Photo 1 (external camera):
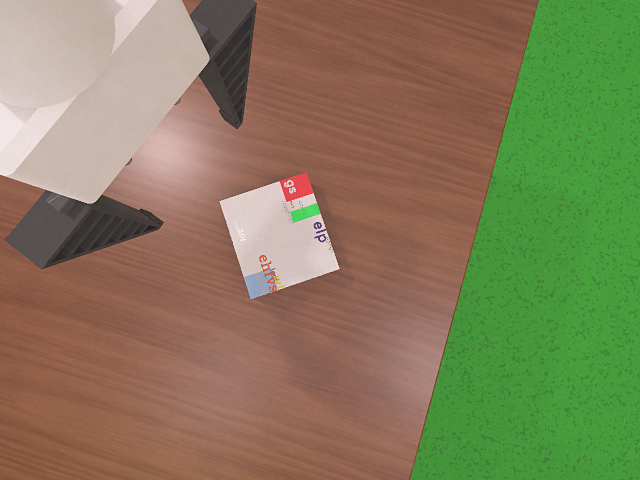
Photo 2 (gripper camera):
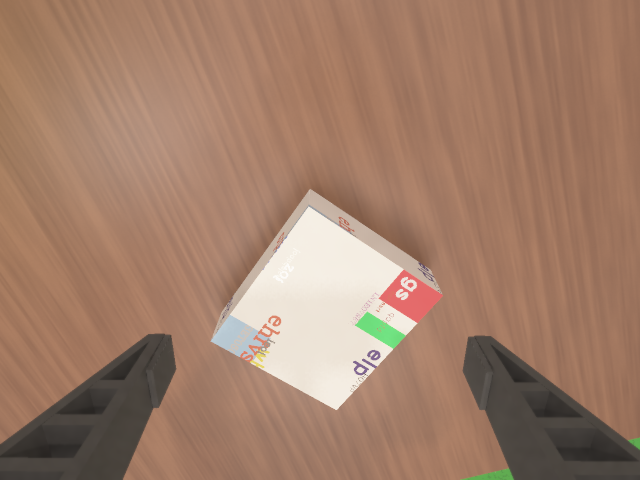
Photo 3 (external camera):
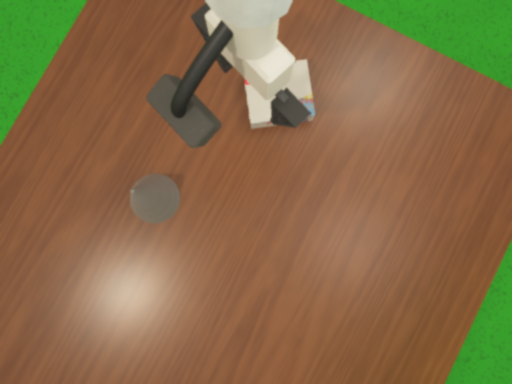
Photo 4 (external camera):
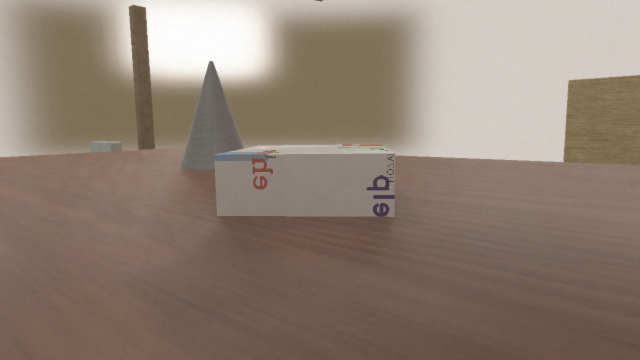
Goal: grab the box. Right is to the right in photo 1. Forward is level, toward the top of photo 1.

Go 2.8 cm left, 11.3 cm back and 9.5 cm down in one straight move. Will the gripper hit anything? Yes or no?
No
